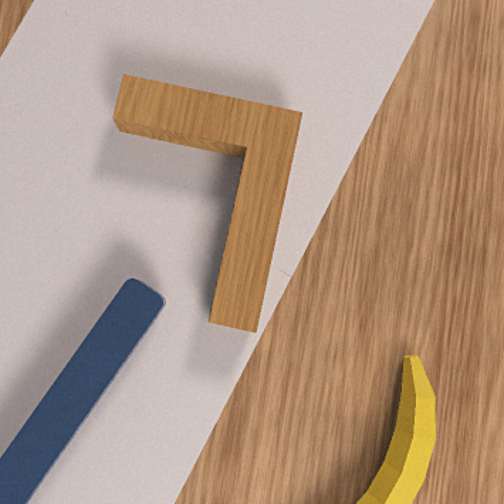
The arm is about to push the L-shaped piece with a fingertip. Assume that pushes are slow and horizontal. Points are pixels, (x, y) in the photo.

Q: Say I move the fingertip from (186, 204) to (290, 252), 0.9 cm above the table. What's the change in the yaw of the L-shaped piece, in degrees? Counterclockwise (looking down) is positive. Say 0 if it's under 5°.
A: 19
